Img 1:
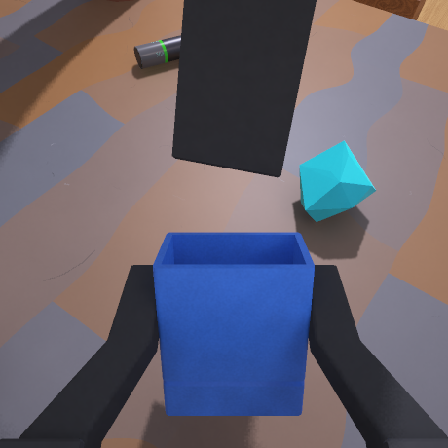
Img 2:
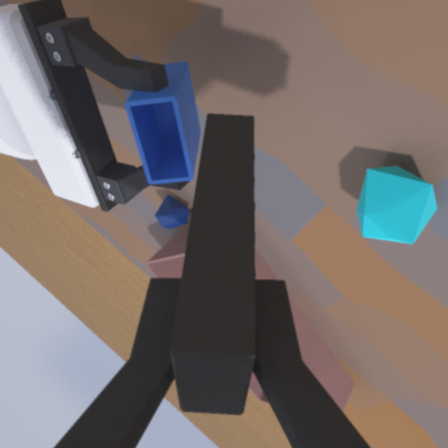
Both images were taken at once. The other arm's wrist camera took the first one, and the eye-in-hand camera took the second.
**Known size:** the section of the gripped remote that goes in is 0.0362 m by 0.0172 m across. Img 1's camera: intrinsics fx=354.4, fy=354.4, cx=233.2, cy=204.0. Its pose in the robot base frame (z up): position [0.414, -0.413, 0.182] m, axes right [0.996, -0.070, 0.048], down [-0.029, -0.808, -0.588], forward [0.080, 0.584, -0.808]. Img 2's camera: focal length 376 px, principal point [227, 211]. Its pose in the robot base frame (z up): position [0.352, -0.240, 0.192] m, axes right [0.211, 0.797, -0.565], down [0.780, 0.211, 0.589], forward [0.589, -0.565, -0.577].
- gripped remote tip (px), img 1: [229, 162]
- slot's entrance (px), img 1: [233, 248]
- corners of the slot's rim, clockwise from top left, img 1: [172, 234], [294, 234], [306, 264], [161, 264]
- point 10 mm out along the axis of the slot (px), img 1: [233, 215]
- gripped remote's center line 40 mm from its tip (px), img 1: [247, 35]
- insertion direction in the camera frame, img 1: [0.00, 0.94, 0.34]
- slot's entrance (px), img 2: [161, 143]
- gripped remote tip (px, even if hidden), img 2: [228, 152]
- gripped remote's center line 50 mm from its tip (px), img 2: [221, 251]
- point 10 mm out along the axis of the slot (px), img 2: [157, 154]
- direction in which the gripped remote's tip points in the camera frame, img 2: [0.05, -0.71, 0.70]
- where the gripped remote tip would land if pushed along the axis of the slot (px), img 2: [229, 133]
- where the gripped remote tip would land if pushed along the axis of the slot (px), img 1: [230, 209]
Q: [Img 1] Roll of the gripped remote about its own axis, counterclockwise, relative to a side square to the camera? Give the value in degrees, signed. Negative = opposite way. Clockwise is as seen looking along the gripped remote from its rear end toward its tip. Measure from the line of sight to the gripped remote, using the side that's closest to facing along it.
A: -8
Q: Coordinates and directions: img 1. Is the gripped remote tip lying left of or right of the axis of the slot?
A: left
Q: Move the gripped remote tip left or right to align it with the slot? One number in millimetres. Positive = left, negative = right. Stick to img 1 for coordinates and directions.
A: -1.1
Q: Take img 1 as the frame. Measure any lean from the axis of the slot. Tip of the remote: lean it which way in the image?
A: Right
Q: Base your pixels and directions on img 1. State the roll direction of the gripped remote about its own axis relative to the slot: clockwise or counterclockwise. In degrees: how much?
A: clockwise, 9°
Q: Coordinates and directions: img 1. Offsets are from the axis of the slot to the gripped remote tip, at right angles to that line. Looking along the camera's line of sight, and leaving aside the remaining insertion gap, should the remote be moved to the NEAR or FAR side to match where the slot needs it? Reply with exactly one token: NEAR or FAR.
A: NEAR
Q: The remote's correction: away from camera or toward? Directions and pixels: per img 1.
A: Toward the camera.
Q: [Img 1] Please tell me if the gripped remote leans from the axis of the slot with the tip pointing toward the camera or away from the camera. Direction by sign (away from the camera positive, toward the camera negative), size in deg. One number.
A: 3
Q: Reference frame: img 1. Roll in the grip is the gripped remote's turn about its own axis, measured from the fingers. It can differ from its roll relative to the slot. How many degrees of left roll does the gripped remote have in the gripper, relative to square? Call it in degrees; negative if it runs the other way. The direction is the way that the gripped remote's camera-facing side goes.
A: 0
